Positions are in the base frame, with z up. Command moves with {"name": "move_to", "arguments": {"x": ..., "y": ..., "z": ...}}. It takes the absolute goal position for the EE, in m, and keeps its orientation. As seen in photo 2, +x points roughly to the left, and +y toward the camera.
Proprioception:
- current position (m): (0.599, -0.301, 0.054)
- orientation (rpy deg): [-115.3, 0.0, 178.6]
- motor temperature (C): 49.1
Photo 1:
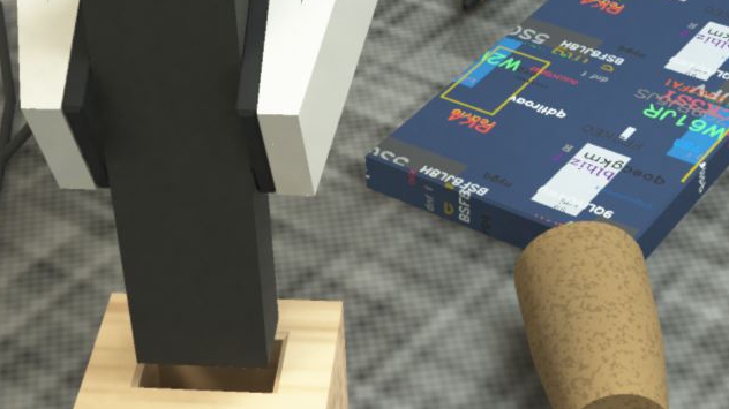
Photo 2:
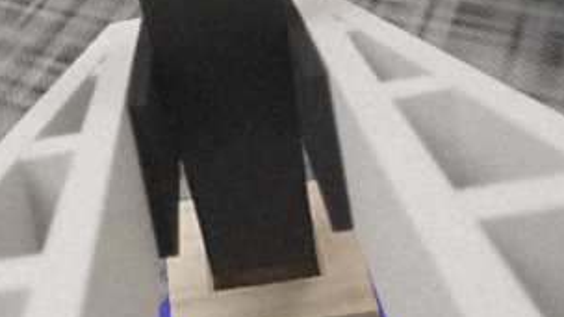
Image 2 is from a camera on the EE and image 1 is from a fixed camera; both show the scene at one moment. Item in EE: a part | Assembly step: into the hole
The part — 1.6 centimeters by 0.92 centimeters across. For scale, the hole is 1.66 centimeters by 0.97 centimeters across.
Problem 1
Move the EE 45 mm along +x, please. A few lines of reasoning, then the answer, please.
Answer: Now at (0.599, -0.301, 0.054)
Move by (0.045, 0.000, 0.000)
x: 0.599 + 0.045 = 0.644
y: -0.301 + 0.000 = -0.301
z: 0.054 + 0.000 = 0.054
Final answer: {"name": "move_to", "arguments": {"x": 0.644, "y": -0.301, "z": 0.054}}
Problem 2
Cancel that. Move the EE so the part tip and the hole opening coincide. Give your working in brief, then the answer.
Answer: Now at (0.599, -0.301, 0.054)
Move by (0.000, 0.000, -0.003)
x: 0.599 + 0.000 = 0.599
y: -0.301 + 0.000 = -0.301
z: 0.054 - 0.003 = 0.051
Final answer: {"name": "move_to", "arguments": {"x": 0.599, "y": -0.301, "z": 0.051}}
